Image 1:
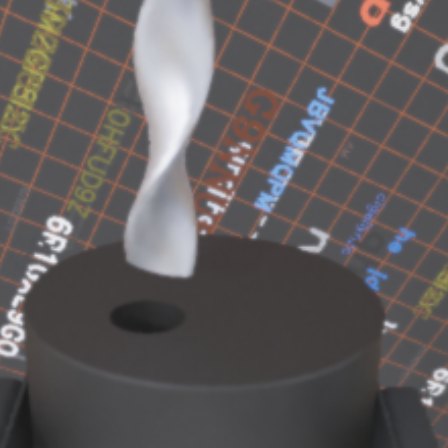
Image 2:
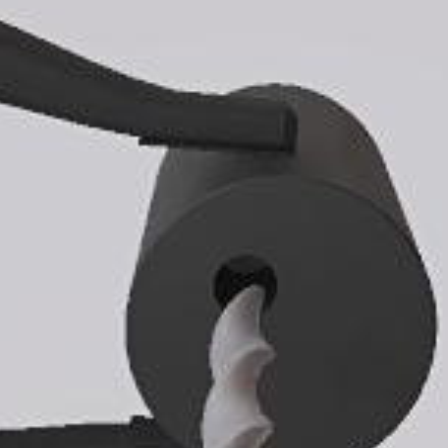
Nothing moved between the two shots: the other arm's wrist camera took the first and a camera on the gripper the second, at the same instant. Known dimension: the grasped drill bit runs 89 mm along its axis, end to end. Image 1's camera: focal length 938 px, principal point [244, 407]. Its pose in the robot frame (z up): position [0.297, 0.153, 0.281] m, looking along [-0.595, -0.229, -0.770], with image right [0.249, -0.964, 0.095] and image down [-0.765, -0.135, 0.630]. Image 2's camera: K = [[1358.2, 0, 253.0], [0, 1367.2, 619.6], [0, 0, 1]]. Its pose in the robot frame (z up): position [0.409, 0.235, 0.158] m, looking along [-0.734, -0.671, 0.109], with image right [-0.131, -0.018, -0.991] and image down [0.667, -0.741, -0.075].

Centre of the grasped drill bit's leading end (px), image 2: [245, 311]
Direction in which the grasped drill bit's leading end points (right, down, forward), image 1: [-0.11, 0.84, 0.53]
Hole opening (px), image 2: [245, 287]

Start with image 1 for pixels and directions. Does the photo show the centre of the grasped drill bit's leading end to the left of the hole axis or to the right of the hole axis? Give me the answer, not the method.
Right

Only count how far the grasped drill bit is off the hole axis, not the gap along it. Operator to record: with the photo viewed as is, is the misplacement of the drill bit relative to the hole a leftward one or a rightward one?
Rightward
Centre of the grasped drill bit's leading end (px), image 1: [159, 266]
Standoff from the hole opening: 6.6 mm
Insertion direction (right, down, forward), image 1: [-0.04, 0.85, 0.52]
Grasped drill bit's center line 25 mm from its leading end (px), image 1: [174, 46]
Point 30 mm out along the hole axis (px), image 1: [144, 59]

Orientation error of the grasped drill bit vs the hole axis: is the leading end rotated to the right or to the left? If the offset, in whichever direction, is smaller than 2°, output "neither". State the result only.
Left

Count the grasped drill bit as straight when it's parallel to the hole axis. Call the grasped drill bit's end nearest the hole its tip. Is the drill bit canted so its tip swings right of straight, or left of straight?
Left
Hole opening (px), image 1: [147, 316]
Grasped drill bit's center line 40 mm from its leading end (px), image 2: [236, 445]
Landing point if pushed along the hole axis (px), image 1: [159, 316]
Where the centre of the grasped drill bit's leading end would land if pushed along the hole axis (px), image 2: [245, 297]
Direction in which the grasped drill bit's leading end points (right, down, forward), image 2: [0.02, -0.57, 0.82]
